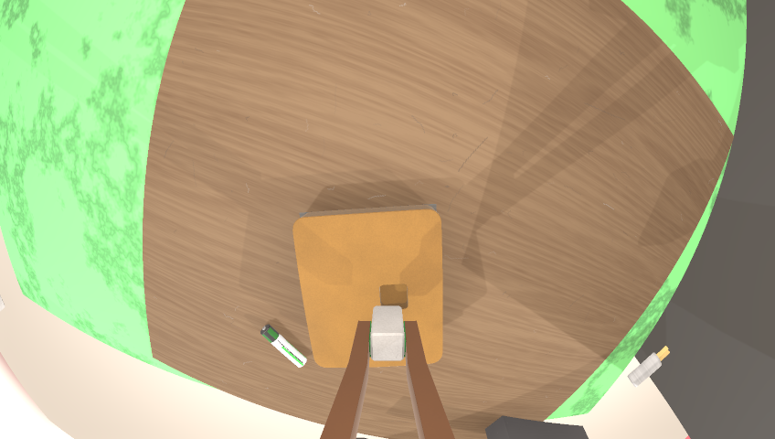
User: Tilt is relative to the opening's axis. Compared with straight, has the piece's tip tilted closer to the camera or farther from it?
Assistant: Farther from the camera.
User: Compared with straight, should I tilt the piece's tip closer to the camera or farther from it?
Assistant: Closer to the camera.
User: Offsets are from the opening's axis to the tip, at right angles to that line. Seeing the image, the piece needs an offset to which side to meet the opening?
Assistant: The right
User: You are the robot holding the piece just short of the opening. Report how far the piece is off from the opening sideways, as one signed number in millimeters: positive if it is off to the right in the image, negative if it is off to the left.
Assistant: -3.8 mm
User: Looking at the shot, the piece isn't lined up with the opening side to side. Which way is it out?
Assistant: Left
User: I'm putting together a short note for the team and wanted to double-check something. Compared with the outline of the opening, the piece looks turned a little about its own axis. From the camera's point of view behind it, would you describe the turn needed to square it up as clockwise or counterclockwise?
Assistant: Counterclockwise
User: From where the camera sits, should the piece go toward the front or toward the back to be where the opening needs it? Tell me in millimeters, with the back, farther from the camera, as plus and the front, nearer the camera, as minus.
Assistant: -6.6 mm
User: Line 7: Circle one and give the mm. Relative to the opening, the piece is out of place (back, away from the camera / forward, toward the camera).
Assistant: Back, away from the camera, 6.6 mm
